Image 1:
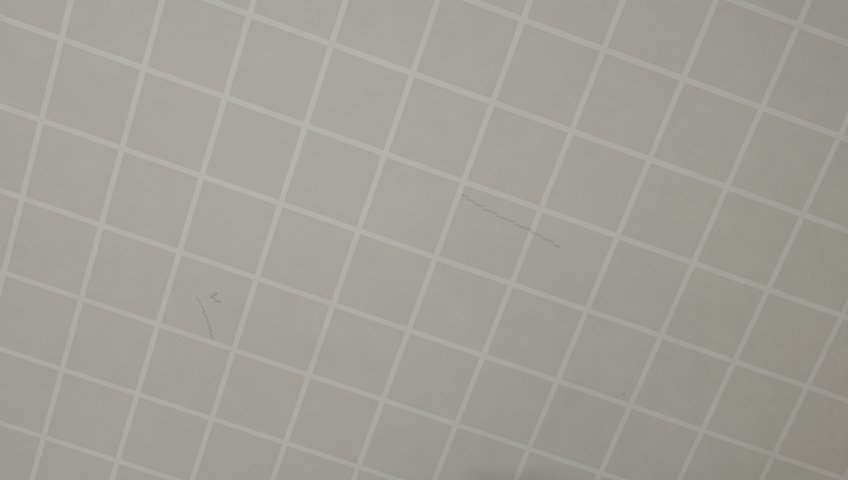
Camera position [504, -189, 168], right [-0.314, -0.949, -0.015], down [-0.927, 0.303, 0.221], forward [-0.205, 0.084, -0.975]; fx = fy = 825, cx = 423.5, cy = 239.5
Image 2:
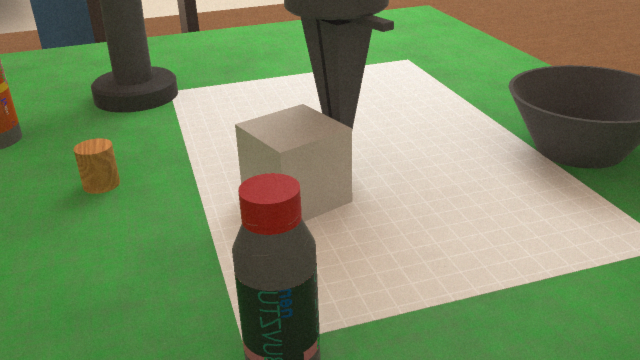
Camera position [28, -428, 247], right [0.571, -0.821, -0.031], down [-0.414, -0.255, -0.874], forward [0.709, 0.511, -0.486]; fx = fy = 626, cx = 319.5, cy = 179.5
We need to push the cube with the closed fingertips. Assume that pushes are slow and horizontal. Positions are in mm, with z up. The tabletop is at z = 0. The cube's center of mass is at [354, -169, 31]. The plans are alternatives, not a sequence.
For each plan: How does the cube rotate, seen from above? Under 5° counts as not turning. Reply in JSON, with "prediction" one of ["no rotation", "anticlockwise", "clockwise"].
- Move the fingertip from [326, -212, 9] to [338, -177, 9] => {"prediction": "clockwise"}
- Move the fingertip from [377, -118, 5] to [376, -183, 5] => {"prediction": "clockwise"}
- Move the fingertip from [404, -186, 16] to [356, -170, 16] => {"prediction": "no rotation"}
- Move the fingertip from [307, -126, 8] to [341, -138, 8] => {"prediction": "clockwise"}
